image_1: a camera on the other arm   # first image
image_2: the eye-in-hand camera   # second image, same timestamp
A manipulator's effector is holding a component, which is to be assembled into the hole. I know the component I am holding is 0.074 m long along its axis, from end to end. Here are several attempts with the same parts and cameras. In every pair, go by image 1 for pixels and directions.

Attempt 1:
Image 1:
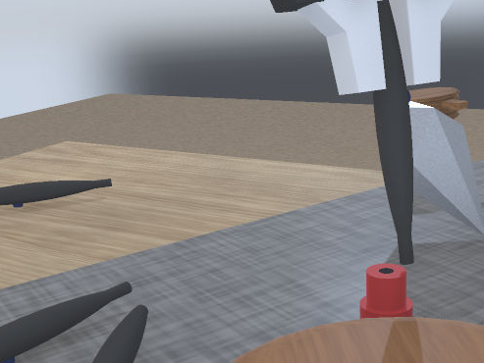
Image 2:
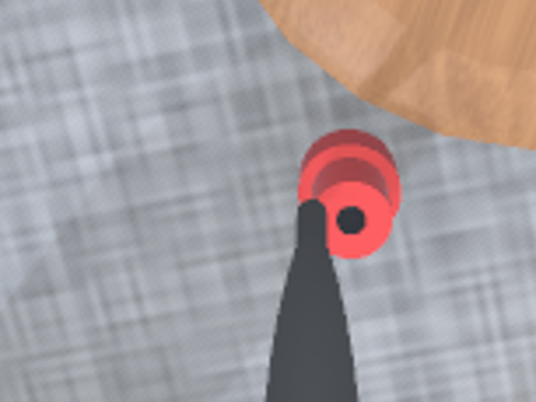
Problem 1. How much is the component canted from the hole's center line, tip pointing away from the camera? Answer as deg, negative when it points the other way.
-8

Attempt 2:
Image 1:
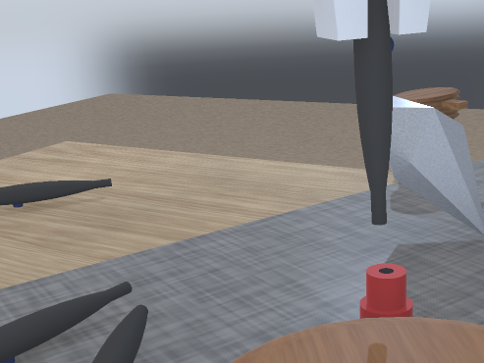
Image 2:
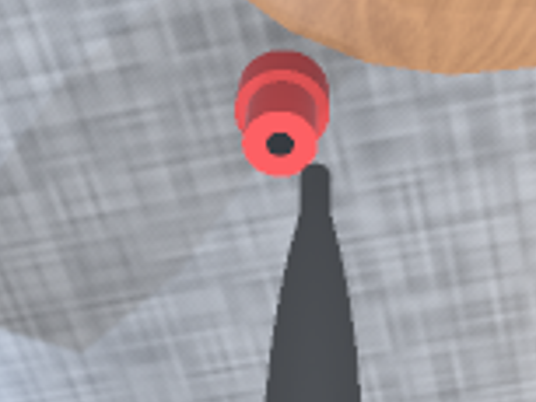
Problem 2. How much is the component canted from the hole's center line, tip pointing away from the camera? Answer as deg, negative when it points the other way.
-4
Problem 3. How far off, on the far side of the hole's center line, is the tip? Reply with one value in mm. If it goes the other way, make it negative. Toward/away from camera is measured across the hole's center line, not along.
-7.3

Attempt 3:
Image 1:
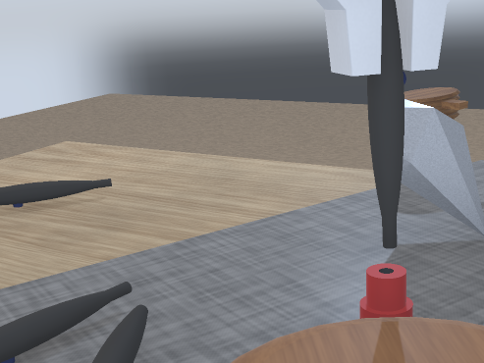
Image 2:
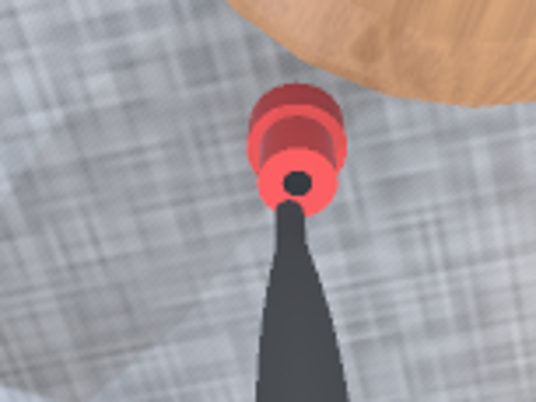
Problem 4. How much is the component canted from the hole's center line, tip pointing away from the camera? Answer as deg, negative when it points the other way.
1
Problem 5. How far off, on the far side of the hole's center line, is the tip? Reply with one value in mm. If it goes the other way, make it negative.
0.8

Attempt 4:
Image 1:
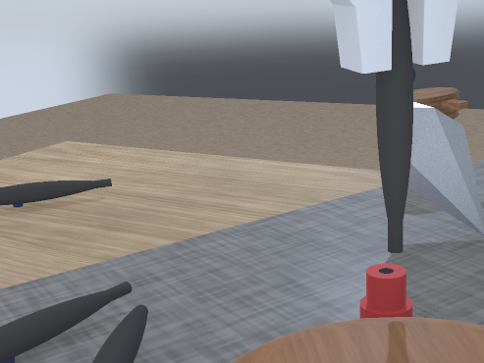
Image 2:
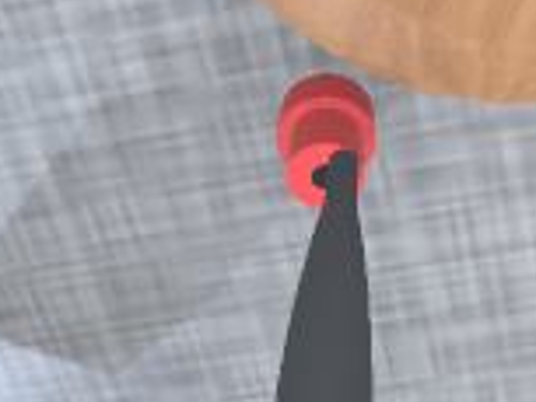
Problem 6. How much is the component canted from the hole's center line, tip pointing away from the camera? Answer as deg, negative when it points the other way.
-7
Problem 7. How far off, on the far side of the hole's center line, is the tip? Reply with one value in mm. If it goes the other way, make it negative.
-9.0

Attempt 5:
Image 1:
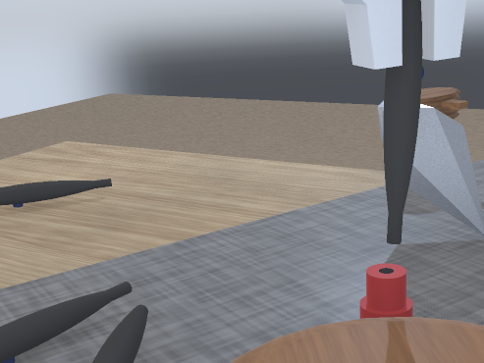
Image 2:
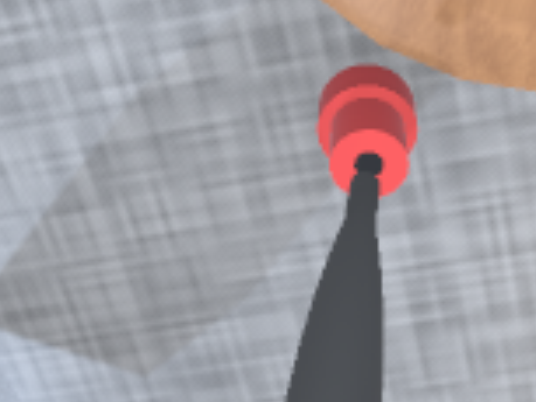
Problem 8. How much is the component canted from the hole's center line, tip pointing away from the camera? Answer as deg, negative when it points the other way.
-7
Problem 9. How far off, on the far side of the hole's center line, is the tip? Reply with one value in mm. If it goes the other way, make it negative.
-1.9

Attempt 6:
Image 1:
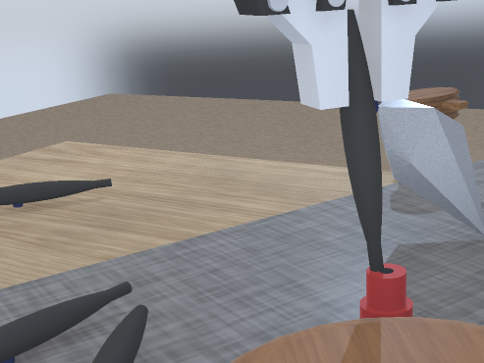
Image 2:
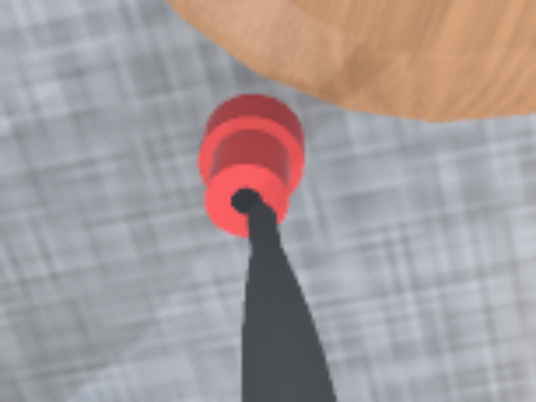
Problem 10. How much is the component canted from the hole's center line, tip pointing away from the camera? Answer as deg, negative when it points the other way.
4
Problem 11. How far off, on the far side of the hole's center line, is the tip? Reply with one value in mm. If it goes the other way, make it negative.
0.7
